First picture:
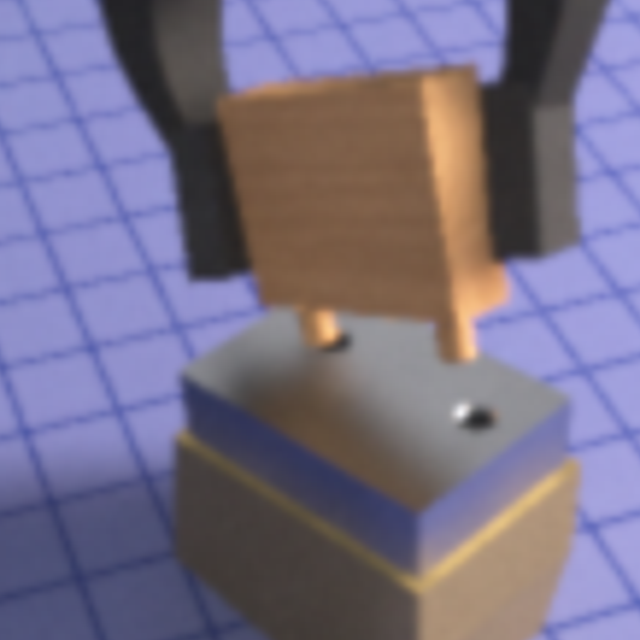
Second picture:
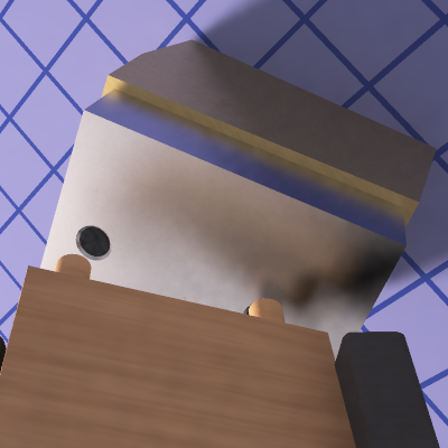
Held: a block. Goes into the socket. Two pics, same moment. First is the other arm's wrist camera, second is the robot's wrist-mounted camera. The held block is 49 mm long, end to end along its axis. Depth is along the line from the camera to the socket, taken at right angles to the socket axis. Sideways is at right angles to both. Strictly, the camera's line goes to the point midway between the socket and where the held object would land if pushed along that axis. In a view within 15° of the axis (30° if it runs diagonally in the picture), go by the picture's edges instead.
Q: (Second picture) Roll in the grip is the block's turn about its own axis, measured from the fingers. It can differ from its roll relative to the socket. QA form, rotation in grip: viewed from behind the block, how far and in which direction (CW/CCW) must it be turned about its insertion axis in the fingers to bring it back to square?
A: 18° CCW
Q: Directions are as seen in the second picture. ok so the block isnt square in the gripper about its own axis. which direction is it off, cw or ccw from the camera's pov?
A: cw
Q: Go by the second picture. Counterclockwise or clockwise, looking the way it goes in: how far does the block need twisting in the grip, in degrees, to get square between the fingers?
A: counterclockwise, 18 degrees
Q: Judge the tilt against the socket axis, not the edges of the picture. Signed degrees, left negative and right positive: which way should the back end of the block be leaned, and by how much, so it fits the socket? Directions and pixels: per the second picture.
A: -20°
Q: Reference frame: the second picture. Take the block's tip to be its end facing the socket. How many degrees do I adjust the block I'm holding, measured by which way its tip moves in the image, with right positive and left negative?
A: 20°
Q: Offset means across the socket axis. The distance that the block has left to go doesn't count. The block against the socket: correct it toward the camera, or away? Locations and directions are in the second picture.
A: away
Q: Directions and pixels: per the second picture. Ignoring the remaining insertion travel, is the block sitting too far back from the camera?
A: No.
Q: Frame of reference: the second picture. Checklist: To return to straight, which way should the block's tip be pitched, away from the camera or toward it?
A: The tip should be pitched 6° away from the camera.
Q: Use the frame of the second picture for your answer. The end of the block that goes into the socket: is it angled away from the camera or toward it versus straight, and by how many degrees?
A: Toward the camera, 6°
